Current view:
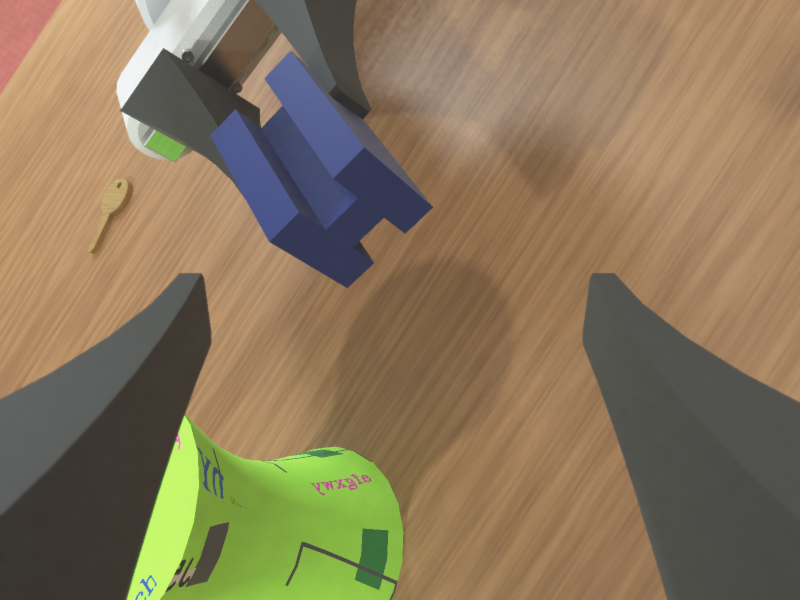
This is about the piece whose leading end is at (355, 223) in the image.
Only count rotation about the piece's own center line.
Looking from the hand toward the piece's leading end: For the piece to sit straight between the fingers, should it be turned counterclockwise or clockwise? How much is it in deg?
Clockwise, 7.1 degrees
